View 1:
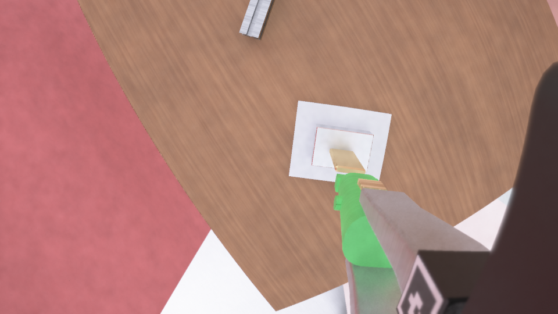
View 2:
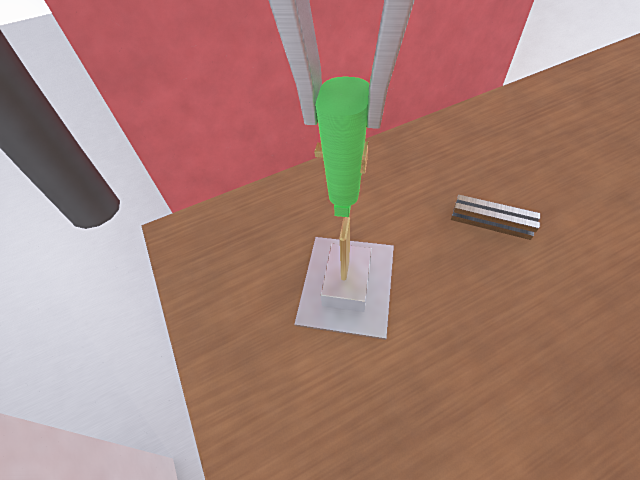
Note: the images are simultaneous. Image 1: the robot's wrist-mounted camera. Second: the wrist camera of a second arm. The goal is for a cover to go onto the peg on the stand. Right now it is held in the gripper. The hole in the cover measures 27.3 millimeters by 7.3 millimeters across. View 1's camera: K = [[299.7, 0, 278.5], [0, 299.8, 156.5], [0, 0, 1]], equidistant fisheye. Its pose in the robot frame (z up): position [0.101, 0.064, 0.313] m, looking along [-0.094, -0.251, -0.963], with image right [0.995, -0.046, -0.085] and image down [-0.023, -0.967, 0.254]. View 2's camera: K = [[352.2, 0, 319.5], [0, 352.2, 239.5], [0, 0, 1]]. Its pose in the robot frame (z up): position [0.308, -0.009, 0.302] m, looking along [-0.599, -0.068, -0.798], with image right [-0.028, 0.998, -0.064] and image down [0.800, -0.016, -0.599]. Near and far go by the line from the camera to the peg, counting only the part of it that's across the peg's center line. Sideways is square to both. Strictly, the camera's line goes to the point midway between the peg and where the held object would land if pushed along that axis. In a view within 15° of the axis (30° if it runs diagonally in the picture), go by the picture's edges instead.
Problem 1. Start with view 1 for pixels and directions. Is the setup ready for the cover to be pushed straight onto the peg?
Yes. It's lined up and straight, so guide it straight on.
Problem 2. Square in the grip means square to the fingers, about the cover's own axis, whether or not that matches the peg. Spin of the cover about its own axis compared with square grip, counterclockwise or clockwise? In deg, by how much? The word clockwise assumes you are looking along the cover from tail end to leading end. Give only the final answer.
0 degrees
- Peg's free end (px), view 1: (350,170)
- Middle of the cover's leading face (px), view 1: (356,182)
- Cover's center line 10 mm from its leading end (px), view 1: (358,187)
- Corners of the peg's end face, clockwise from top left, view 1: (337,167), (364,170), (363,174), (336,170)
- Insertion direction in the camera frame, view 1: [0.09, -0.25, 0.96]
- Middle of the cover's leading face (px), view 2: (344,201)
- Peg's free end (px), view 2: (344,226)
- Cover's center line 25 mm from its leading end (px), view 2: (344,174)
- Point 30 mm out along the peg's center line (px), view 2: (344,200)
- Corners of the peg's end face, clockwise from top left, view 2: (345,215), (348,216), (344,238), (340,238)
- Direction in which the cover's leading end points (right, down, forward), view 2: [0.06, 0.60, 0.80]
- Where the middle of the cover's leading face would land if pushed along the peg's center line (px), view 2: (345,226)
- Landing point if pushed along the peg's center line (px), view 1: (350,170)
